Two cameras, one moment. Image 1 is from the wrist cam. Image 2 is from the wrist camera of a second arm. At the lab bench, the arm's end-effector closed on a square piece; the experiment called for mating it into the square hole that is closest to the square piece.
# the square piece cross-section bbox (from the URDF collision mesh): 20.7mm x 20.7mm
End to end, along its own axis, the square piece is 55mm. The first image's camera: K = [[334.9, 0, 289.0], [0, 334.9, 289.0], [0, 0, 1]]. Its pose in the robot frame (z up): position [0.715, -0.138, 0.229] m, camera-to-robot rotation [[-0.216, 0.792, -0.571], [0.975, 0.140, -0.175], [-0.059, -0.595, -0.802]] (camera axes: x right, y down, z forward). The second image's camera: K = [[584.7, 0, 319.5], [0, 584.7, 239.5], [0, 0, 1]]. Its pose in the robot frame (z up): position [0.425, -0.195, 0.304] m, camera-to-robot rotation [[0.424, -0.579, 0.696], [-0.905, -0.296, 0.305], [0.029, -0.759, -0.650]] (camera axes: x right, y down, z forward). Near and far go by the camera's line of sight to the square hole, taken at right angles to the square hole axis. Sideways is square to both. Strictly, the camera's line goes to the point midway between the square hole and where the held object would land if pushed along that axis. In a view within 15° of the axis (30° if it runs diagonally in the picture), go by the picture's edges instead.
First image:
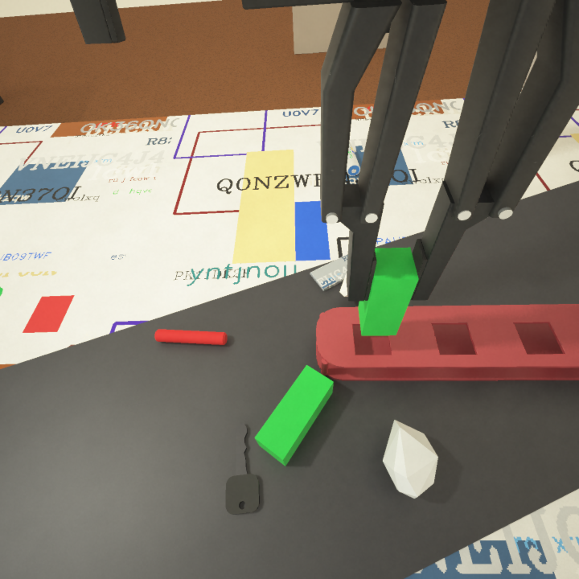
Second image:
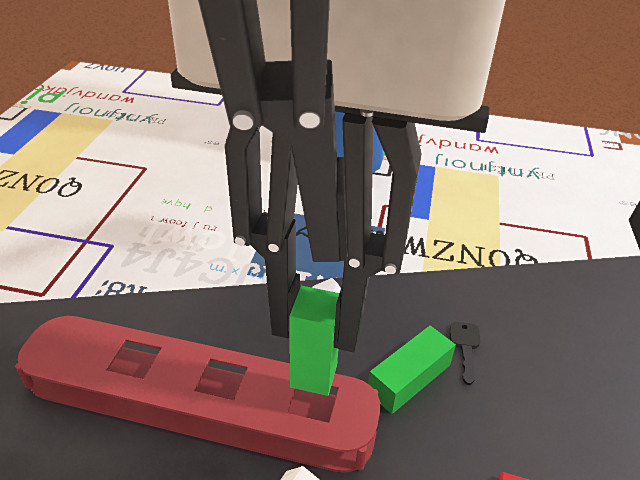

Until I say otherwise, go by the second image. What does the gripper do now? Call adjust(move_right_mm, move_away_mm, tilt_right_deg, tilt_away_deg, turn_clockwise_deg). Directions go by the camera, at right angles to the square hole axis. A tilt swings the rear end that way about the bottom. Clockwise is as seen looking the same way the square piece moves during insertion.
adjust(0.1, 0.5, 0, 0, 0)
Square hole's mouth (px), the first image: (371, 338)
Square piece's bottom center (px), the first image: (376, 321)
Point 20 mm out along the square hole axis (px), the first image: (375, 323)
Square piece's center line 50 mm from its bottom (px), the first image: (391, 269)
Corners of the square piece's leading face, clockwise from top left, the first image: (358, 307), (390, 306), (395, 335), (361, 335)
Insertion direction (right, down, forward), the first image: [0.06, 0.59, 0.80]
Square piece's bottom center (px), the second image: (314, 375)
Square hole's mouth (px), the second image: (313, 399)
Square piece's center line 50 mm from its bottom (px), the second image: (316, 312)
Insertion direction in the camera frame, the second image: [-0.03, 0.76, 0.65]
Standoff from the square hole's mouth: 22.4 mm
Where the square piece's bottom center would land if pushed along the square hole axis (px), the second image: (313, 400)
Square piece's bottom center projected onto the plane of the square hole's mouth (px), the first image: (371, 338)

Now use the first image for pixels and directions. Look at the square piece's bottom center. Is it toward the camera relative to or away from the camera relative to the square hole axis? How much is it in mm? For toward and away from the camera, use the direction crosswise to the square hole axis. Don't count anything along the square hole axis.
Away, 0.4 mm
